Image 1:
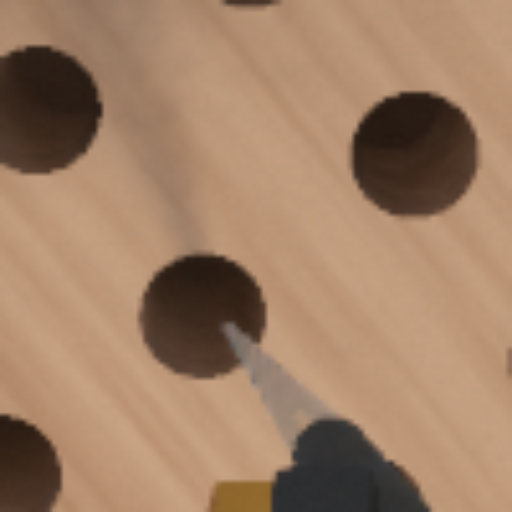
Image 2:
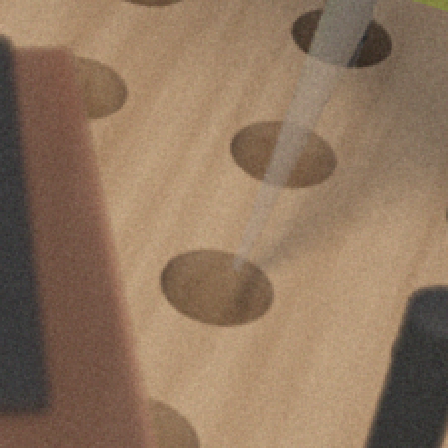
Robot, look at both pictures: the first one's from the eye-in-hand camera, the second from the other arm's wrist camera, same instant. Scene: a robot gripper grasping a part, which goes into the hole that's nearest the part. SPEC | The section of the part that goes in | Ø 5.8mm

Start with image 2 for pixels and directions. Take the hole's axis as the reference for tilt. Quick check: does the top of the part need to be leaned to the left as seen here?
Yes.
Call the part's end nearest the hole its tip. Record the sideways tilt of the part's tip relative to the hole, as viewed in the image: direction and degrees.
Left, 7.0°
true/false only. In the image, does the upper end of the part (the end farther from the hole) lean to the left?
false
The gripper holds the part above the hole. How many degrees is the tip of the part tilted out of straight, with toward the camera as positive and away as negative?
-6.4°
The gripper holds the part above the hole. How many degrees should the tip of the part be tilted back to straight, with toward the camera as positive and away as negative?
+6.4°
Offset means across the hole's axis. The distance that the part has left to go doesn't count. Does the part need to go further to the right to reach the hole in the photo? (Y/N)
N
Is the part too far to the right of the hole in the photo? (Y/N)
Y
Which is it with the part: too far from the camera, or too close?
Too close to the camera, 2 mm.
